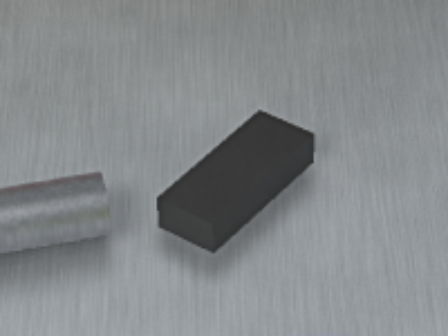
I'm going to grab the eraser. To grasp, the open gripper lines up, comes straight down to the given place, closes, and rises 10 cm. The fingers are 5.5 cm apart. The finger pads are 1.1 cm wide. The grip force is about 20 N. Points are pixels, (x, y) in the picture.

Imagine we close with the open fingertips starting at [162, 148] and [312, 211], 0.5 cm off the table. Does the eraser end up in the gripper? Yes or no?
Yes
